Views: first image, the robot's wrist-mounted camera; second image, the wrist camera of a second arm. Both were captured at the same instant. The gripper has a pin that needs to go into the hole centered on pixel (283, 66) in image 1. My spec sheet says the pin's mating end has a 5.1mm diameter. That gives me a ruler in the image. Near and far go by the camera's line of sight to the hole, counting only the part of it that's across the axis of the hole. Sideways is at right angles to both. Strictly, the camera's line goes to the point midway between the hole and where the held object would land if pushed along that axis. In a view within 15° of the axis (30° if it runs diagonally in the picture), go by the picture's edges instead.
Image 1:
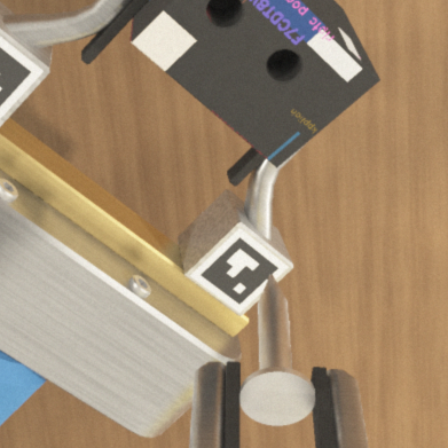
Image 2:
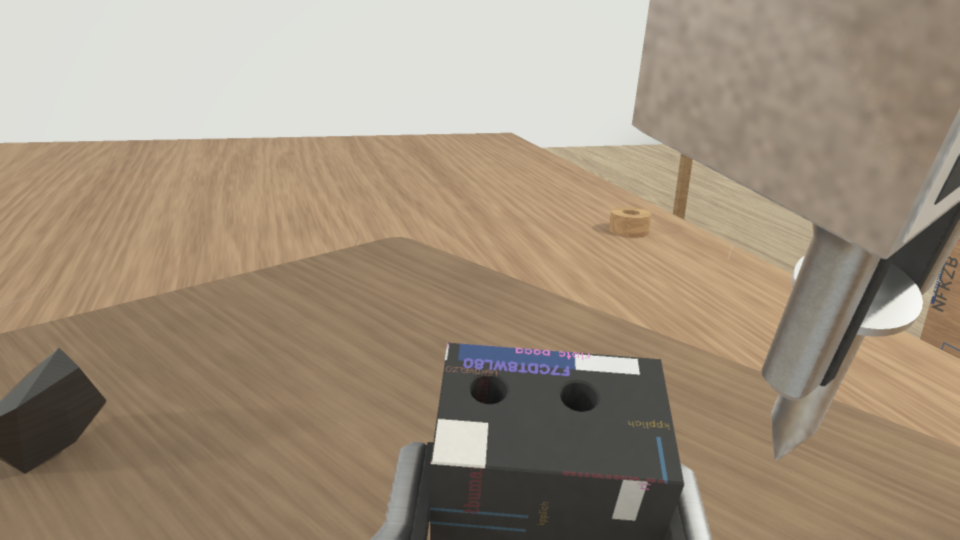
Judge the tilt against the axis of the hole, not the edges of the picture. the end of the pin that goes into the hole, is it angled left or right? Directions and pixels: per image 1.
right
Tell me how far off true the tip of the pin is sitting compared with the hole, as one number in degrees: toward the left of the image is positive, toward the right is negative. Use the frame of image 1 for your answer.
-4°
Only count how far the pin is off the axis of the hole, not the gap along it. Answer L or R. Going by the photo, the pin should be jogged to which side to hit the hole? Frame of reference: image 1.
R
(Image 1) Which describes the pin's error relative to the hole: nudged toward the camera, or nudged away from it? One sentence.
It's nudged away from the camera.
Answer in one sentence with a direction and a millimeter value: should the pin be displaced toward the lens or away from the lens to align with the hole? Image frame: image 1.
It should be displaced 30.5 mm toward the lens.
